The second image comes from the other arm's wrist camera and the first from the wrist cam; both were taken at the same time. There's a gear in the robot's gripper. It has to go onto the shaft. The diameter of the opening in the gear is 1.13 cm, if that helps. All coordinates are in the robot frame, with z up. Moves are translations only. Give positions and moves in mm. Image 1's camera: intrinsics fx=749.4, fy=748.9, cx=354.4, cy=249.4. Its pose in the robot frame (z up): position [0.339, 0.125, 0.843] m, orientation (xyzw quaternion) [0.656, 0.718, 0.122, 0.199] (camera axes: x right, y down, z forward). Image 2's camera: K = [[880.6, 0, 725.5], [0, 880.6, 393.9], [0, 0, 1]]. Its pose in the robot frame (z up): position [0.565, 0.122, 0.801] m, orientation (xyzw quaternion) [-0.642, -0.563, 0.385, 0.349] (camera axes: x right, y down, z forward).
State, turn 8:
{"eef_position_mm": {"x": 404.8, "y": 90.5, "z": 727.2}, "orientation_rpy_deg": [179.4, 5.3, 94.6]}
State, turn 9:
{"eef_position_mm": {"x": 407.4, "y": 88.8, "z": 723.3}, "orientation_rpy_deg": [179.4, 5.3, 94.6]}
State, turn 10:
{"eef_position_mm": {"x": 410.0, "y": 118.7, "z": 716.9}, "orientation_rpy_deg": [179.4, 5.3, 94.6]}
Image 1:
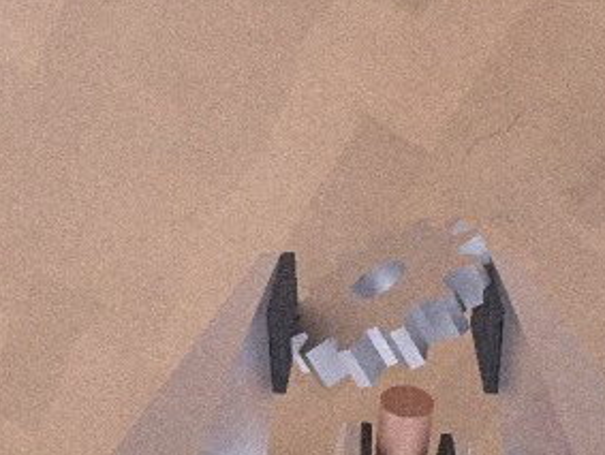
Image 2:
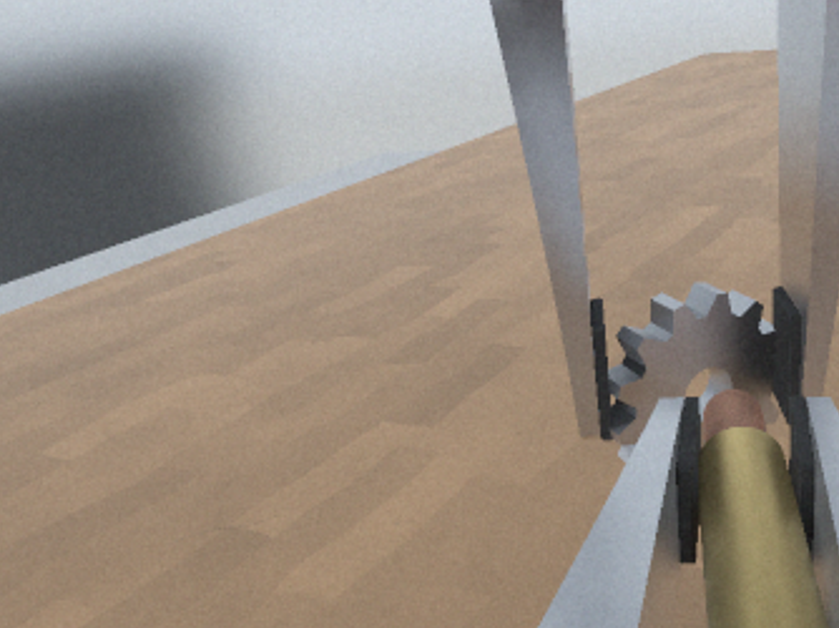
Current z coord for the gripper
716.9 mm
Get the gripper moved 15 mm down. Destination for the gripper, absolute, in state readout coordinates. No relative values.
{"x": 410.0, "y": 118.7, "z": 701.9}
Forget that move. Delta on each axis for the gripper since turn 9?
{"x": 2.6, "y": 29.9, "z": -6.4}
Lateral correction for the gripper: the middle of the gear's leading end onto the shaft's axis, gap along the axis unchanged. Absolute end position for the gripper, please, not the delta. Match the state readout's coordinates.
{"x": 409.9, "y": 122.5, "z": 720.3}
